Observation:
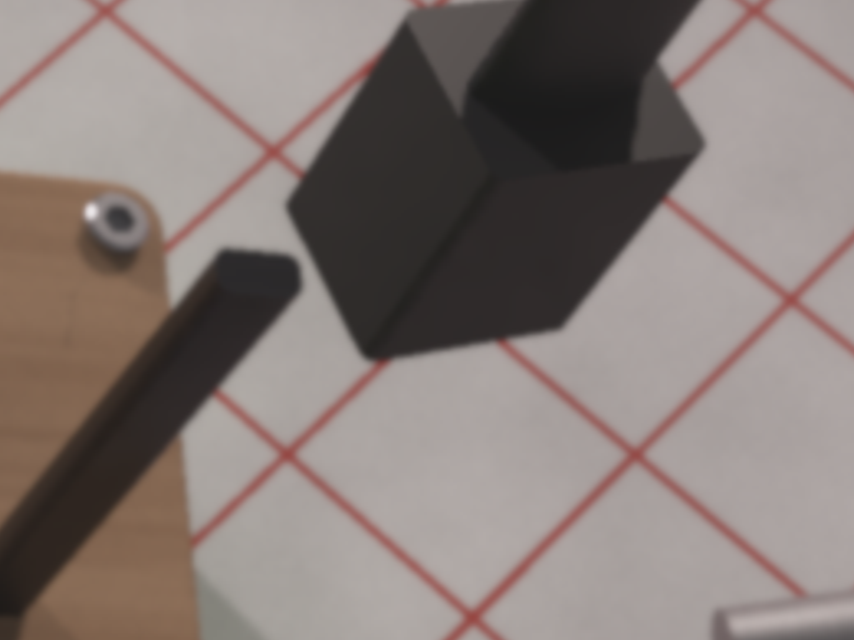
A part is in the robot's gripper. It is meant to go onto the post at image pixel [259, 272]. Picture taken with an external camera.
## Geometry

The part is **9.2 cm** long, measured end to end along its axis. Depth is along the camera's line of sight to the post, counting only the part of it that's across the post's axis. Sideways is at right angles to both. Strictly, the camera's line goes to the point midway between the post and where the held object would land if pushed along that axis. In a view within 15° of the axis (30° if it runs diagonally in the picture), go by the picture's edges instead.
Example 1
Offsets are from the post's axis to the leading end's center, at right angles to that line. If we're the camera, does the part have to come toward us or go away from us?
away from us

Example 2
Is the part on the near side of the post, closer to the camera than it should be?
Yes

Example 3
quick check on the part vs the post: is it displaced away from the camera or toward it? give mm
toward the camera, 8 mm

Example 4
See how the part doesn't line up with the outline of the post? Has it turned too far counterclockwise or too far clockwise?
counterclockwise

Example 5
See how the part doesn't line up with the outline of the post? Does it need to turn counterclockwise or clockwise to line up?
clockwise

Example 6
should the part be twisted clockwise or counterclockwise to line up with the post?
clockwise

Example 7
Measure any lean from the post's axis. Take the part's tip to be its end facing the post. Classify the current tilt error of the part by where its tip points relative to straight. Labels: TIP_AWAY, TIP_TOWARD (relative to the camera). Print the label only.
TIP_TOWARD

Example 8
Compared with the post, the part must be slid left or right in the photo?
Left

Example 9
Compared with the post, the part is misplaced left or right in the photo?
Right

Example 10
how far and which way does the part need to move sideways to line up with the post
8 mm left
